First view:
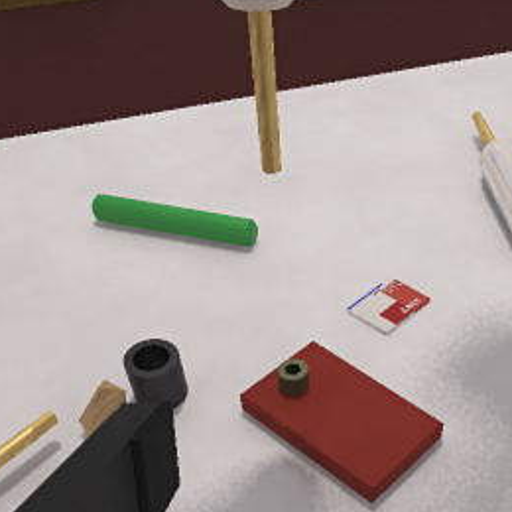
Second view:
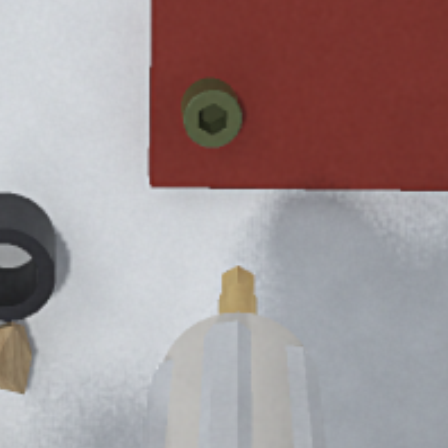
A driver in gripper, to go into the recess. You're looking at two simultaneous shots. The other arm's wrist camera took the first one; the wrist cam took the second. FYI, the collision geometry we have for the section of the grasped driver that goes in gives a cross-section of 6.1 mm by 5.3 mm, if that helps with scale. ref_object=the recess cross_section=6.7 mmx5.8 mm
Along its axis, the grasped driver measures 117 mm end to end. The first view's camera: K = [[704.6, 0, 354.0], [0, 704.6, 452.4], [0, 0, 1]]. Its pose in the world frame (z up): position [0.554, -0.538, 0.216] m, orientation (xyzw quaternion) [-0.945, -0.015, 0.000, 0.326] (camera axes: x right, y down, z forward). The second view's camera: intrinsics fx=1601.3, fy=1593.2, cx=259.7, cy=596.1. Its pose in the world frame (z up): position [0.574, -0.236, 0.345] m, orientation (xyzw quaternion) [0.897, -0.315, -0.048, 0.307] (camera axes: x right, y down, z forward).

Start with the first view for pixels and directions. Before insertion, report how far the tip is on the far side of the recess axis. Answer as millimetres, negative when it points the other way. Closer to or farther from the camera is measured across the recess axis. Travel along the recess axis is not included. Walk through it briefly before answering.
The first view: tip at (271, 171), recess at (292, 369)
The second view: tip at (237, 282), recess at (213, 119)
Let g be the gap along the axis, d the offset away from the first view's camera, and s the offset to the right in the first view
s ≈ -1.3 mm
In the first view it looks 59.8 mm out along the axis: 0.71 g + 0.71 d = 59.8
In the second view it looks 26.1 mm out along the axis: 0.34 g - 0.8 d - 0.5 s = 26.1
Solving: g = 81.4 mm, d = 2.8 mm
So: 2.8

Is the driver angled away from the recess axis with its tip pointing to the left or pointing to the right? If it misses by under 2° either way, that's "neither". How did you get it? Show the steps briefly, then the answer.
Tip at (271, 171)
30 mm back along its center line: (263, 61)
If it were straight, that would be at (262, 67)
The difference has a component of 1.2 px to the right
At about 3.7 px/mm, that's 1.2 / 3.7 = 0.3 mm
Its back end leans asin(0.3 / 30) = 1° that way, so its tip points to the left
So: neither

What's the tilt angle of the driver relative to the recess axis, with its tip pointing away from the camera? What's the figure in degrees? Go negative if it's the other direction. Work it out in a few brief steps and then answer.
Tip at (271, 171)
30 mm back along its center line: (263, 61)
If it were straight, that would be at (262, 67)
The difference has a component of 7.2 px further from the camera
At about 1.65 px/mm, that's 7.2 / 1.65 = 4.4 mm
Its back end leans asin(4.4 / 30) = 8° that way, so its tip points nearer to the camera
So: -8
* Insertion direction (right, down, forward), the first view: [-0.01, 0.62, 0.79]
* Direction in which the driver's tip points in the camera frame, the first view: [0.00, 0.72, 0.69]
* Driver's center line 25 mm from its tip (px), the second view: (237, 334)
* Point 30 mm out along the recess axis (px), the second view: (226, 172)
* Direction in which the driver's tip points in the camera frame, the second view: [-0.01, -0.49, 0.87]
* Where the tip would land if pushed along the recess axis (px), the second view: (199, 116)
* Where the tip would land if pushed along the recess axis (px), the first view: (289, 364)

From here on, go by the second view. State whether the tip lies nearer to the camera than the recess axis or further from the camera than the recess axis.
Nearer

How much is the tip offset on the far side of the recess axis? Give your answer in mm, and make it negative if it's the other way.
-1.5
